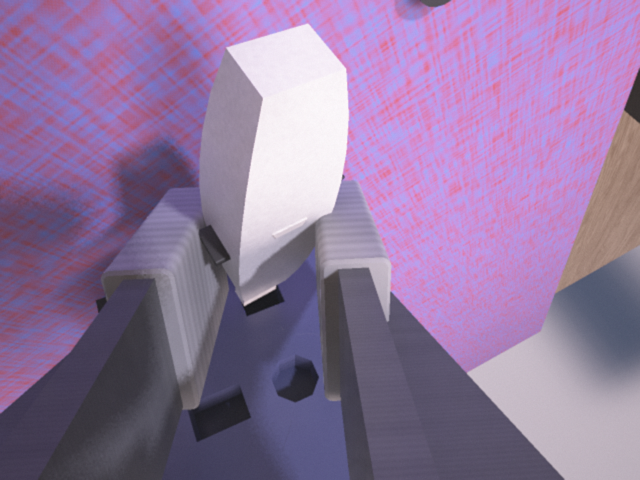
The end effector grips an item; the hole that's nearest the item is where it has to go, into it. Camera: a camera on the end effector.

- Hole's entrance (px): (261, 299)
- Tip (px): (255, 290)
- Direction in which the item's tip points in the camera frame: [-0.17, 0.45, 0.88]
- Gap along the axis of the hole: 0.3 cm
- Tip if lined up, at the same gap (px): (261, 293)
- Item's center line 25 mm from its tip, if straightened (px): (246, 236)
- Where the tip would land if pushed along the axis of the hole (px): (256, 296)
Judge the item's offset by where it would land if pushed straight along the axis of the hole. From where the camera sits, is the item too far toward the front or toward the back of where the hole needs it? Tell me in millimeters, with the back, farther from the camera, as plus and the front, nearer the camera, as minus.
+1 mm
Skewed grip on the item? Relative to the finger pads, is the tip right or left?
Left
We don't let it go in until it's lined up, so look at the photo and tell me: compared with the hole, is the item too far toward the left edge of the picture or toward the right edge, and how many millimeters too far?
Toward the left edge, 1 mm
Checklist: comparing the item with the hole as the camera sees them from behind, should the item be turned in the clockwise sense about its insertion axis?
Yes
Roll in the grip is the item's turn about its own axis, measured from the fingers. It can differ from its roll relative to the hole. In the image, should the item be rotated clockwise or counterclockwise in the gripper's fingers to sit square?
clockwise
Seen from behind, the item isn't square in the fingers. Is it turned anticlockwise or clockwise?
anticlockwise
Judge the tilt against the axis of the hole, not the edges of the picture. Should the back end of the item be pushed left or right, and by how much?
Left, 6°
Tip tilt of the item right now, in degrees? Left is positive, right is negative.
+6°
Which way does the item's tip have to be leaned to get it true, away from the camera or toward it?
Toward
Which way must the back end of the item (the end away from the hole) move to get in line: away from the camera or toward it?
Away from the camera
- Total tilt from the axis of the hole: 9°
